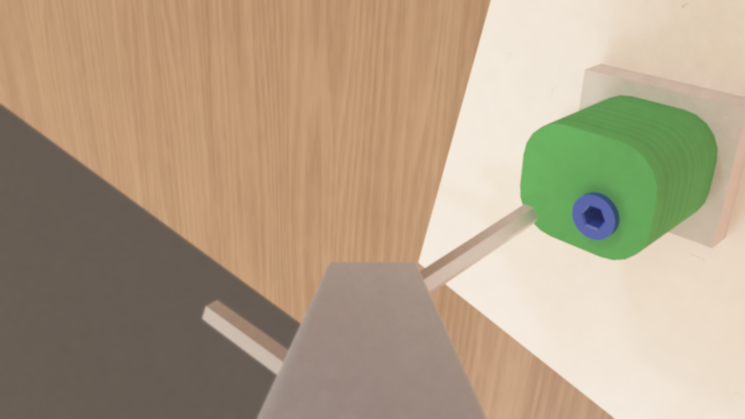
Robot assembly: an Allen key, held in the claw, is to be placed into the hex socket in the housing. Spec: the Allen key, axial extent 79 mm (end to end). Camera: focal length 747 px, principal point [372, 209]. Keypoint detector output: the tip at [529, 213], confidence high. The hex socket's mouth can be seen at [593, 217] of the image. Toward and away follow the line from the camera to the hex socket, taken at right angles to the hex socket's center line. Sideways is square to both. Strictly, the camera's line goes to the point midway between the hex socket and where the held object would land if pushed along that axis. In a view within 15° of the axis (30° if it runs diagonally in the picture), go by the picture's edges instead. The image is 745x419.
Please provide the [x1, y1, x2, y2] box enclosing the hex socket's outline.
[582, 206, 603, 228]

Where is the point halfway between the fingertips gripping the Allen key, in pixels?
[372, 297]

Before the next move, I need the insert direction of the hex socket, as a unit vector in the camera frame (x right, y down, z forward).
[0.71, -0.31, 0.63]

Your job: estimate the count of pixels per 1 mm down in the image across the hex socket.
4.0

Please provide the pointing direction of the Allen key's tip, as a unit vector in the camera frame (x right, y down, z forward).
[0.71, -0.39, 0.59]

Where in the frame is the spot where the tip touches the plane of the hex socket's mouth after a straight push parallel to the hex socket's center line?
[560, 197]

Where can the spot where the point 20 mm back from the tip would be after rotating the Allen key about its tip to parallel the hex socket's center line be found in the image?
[479, 241]

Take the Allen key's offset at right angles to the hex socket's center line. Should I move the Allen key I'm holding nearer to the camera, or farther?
I should move it nearer.

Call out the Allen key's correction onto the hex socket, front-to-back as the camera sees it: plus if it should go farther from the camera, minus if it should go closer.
-6 mm

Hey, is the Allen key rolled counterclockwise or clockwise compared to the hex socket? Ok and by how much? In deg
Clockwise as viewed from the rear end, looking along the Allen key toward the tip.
Counterclockwise, 1°

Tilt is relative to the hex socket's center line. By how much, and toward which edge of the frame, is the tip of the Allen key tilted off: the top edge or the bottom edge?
3° toward the top edge

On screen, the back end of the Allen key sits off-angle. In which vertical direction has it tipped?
Down
